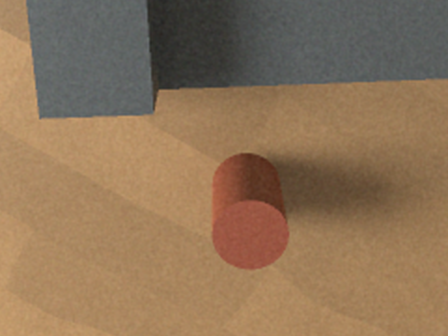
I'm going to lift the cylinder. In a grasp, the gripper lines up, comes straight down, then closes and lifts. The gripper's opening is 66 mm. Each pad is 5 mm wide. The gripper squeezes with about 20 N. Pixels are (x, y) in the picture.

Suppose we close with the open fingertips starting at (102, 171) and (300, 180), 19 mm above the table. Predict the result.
It slips out as the fingers close.
